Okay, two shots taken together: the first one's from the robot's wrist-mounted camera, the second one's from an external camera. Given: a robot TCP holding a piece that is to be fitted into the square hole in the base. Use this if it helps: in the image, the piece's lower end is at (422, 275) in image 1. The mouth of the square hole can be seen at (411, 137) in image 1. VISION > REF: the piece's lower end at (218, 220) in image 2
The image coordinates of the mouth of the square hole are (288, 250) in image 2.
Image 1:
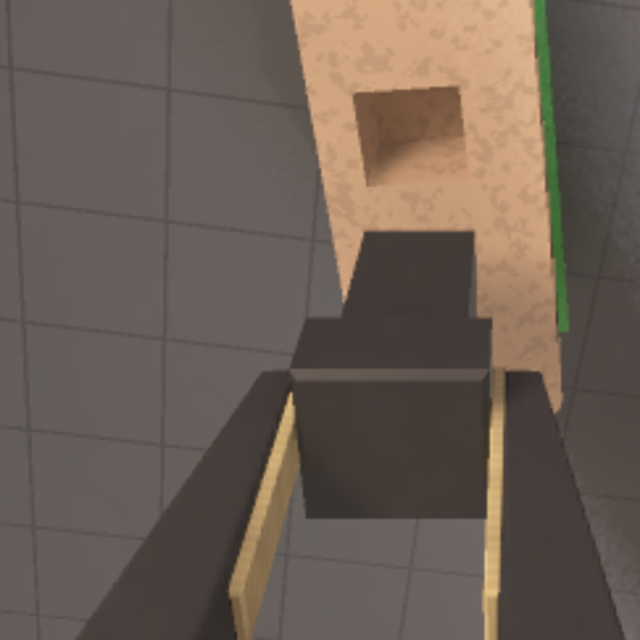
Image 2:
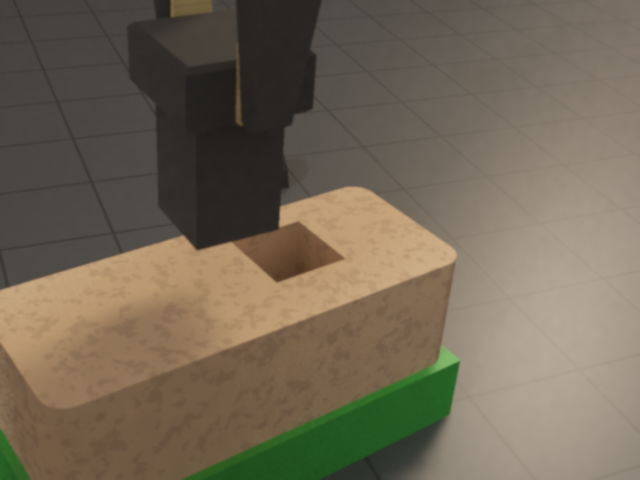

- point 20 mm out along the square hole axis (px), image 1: (397, 198)
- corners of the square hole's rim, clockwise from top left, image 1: (351, 93), (459, 85), (469, 180), (366, 187)
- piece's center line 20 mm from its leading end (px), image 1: (409, 356)
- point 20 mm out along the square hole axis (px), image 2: (293, 169)
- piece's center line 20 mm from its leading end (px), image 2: (219, 128)
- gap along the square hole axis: 14 mm
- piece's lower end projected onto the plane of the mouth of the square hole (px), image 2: (217, 276)
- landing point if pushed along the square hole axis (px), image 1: (430, 229)

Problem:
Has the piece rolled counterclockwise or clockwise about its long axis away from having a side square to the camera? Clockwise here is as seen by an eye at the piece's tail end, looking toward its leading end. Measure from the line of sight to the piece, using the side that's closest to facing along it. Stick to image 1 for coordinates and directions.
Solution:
counterclockwise

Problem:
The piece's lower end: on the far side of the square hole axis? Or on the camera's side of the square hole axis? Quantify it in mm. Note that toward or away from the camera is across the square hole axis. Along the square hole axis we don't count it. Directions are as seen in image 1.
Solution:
17 mm to the far side

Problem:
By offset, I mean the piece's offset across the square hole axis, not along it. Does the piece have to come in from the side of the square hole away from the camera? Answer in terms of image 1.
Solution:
Yes

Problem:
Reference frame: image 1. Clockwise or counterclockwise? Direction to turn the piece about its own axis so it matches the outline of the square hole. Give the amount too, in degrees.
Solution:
4 deg counterclockwise

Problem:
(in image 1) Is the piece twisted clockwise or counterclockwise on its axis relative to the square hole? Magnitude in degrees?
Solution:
4 deg clockwise

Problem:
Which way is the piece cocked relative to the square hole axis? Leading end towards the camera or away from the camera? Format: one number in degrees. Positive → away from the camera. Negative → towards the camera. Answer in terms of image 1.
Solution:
0

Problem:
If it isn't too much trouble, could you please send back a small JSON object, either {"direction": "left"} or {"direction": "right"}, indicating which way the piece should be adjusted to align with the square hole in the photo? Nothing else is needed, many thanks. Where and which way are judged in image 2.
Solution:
{"direction": "right"}

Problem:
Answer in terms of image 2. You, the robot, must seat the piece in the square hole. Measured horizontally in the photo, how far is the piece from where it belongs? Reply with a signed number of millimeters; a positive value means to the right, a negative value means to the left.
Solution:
-15 mm
